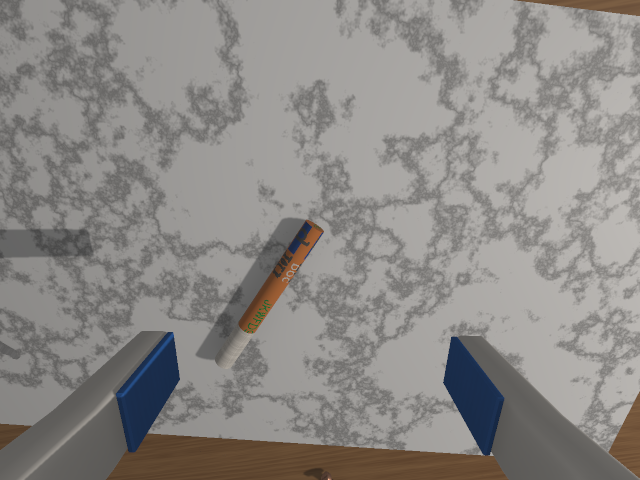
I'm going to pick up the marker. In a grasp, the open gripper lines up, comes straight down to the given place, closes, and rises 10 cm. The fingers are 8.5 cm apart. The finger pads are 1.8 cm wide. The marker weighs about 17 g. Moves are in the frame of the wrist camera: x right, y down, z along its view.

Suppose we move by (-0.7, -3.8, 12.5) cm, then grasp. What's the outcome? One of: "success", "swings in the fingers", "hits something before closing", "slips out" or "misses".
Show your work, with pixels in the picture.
Open fingertips: (250, 237) and (363, 239)
Their height above the table: 0.4 cm
Way in: clear.
The fingers overlap it by 1.2 cm from their tips.
Width at the pads: 2.7 cm
Once gripped, the pads press on it head-on.
Weight: about 17 g
Center of mass: (266, 298), 5.8 cm horizontally from the middle of where it's gripped
The pads can hold that.
Answer: success

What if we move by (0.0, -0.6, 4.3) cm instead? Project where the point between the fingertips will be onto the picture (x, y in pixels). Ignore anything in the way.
(315, 306)

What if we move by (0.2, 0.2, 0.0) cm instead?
(320, 362)
